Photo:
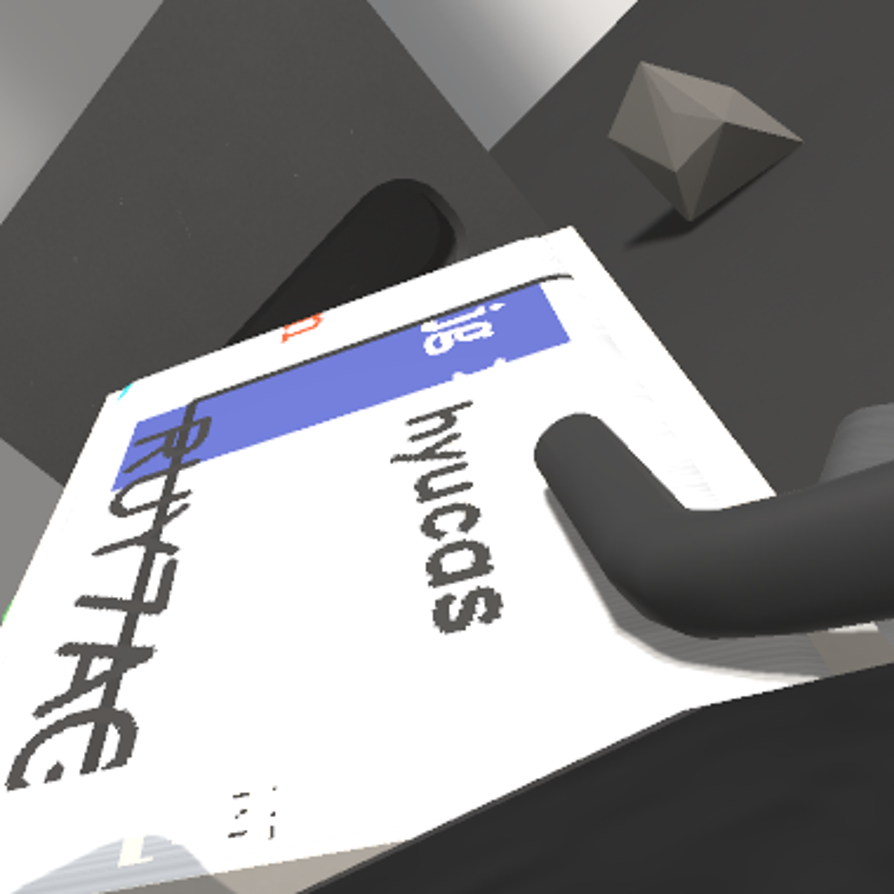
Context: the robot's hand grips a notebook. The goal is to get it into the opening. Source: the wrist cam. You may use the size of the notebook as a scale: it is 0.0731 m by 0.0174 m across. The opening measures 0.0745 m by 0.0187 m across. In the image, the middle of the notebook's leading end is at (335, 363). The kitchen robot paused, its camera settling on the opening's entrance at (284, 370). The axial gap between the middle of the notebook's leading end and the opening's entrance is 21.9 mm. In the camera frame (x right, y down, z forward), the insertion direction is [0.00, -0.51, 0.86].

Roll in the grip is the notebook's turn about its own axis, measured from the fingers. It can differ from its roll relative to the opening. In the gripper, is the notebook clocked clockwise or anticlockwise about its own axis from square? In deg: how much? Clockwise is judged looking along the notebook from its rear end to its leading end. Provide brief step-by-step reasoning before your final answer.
Across its leading end, its midline runs from (129, 435) to (576, 280)
Square in the fingers, that would run from (185, 498) to (534, 184)
So it's rolled about 24° clockwise
Final answer: Clockwise, 24 degrees
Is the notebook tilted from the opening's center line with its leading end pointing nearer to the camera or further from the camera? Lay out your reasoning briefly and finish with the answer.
If it were straight, the notebook would be seen about 17° from end-on
It's seen about 26° from end-on
Its rear end leans 26 - 17 = 9° further from the camera, so its leading end points nearer to the camera
Final answer: Nearer
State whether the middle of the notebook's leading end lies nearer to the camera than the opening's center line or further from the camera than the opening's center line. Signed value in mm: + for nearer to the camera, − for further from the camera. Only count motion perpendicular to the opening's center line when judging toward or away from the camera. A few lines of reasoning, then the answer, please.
Leading end at (335, 363), opening at (284, 370)
Gap along the axis ≈ 21.9 mm
Pushed straight in, it lands at (330, 326)
Its miss has a component of 41.8 px nearer to the camera
Scale that way ≈ 5.54 px/mm
Offset = 41.8 / 5.54 = 7.5 mm
Final answer: +7.5
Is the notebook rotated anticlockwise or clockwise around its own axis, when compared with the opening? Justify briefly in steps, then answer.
Across its leading end, its midline runs from (129, 435) to (576, 280)
Matched to the opening, that would run from (186, 498) to (533, 183)
So it's rolled about 24° clockwise
Final answer: Clockwise
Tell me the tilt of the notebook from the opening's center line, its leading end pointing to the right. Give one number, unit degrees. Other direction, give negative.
+2
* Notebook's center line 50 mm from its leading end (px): (336, 579)
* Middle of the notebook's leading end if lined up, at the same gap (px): (282, 413)
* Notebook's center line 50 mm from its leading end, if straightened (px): (356, 517)
